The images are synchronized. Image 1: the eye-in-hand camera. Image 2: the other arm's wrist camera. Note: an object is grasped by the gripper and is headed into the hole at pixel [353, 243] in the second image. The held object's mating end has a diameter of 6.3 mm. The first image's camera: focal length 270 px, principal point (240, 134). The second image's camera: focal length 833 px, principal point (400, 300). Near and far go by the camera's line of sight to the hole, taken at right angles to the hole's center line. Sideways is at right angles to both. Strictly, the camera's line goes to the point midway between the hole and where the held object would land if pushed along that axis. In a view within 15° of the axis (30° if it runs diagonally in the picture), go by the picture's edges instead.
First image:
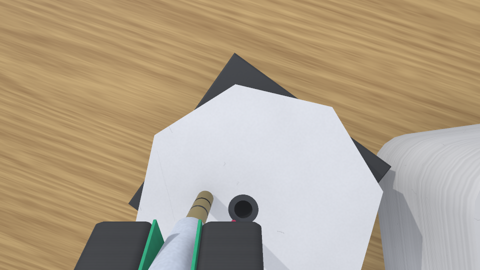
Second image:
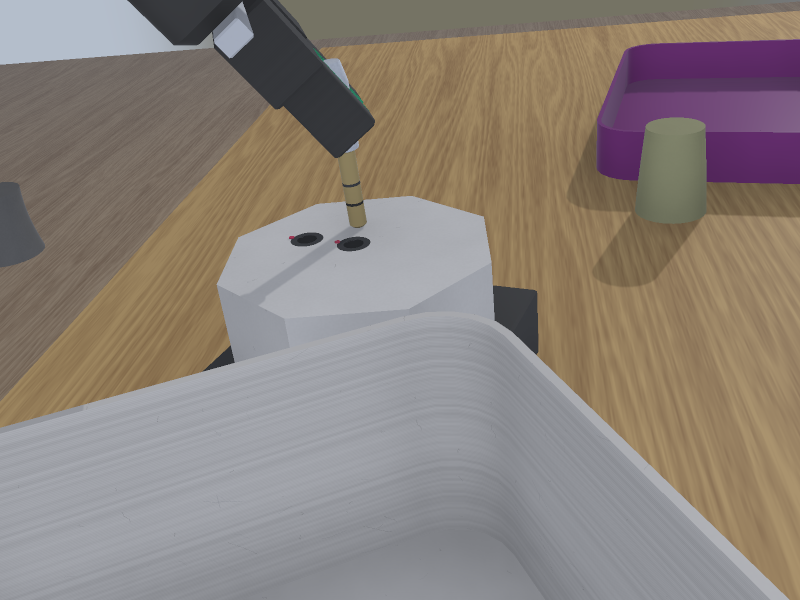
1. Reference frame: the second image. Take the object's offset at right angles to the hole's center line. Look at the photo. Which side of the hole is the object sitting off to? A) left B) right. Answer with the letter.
B
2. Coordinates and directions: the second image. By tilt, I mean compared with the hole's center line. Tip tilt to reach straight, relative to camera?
3° toward the camera.
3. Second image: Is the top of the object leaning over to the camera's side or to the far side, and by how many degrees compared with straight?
To the camera's side, 3 degrees.
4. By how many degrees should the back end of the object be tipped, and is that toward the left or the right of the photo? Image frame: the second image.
2°, toward the right.
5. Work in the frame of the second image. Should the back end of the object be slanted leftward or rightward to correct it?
It should be slanted rightward.
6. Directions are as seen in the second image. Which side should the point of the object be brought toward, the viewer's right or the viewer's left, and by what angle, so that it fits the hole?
The viewer's left, 2°
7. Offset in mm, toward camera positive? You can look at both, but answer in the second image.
-15.1 mm
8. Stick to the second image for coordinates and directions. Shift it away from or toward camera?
Toward
